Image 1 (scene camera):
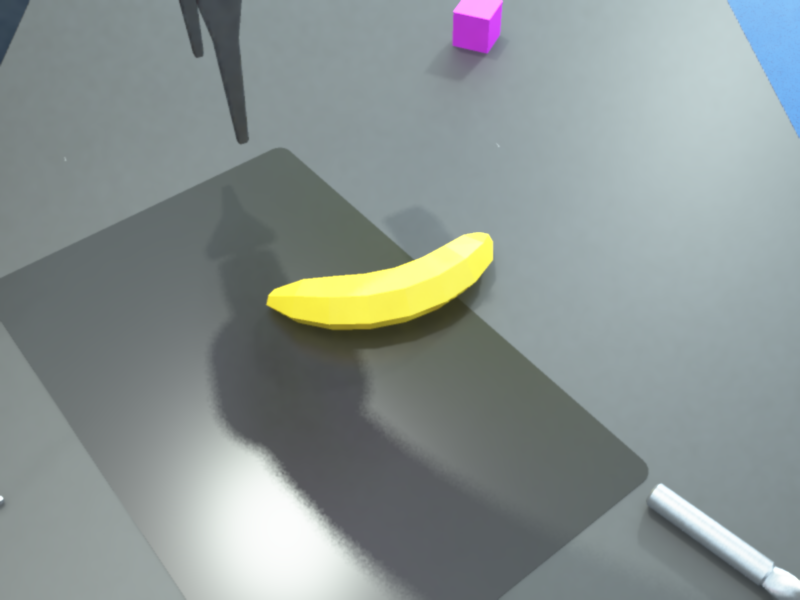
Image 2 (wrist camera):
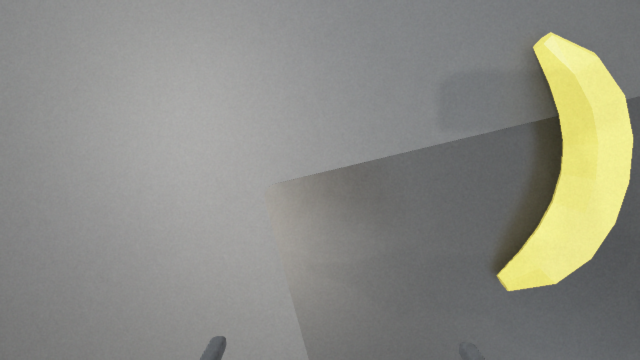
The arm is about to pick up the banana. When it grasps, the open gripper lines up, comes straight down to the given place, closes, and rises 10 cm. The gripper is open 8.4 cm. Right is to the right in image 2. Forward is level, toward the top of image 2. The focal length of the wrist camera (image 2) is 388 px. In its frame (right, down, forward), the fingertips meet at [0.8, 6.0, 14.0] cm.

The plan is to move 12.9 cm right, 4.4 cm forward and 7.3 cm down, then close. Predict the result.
It's held firmly, and lifts cleanly.
